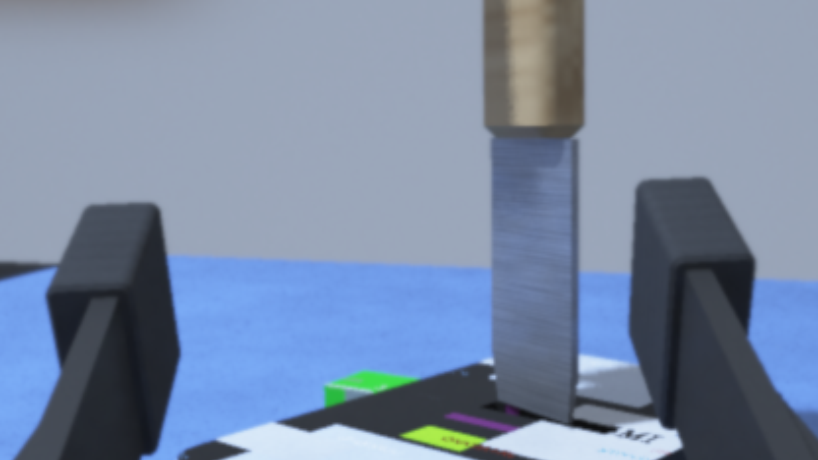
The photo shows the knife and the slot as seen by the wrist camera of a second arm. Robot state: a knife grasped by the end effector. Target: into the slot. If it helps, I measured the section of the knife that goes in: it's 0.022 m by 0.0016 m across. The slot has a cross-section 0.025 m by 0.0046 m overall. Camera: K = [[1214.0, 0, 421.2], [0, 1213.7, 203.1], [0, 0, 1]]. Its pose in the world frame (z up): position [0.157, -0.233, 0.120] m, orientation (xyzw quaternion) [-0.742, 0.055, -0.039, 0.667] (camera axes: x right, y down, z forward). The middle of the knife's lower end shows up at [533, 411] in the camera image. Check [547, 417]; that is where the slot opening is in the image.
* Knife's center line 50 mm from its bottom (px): [532, 103]
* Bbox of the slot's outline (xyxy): [478, 401, 621, 435]
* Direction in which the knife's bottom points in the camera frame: [0.01, 1.00, 0.06]
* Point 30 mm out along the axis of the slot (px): [547, 233]

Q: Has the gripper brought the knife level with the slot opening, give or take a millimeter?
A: Yes
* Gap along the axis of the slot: 0.5 mm
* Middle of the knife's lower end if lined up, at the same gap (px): [547, 414]
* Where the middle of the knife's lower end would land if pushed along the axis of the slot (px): [533, 414]

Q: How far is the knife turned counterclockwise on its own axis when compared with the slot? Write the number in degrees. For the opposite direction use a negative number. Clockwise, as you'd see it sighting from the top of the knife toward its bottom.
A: -18

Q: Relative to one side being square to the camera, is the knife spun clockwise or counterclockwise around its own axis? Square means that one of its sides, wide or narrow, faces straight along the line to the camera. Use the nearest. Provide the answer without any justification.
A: Counterclockwise

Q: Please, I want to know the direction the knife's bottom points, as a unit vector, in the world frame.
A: [-0.01, -0.04, -1.00]

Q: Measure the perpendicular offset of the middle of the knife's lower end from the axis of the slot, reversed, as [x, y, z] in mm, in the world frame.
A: [1.9, -2.0, 0.0]

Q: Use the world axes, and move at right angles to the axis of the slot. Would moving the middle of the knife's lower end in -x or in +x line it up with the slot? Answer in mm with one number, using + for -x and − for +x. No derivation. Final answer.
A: -1.9

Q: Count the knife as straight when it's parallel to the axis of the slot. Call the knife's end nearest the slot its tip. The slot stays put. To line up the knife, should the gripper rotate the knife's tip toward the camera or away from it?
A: Rotate the tip 3° away from the camera.

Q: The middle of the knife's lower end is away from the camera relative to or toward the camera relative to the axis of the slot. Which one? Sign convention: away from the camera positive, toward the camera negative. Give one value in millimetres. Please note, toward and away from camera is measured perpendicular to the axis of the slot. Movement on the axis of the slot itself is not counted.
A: 1.6

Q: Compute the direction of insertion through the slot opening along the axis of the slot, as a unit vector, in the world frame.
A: [0.00, 0.00, -1.00]
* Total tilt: 3 deg
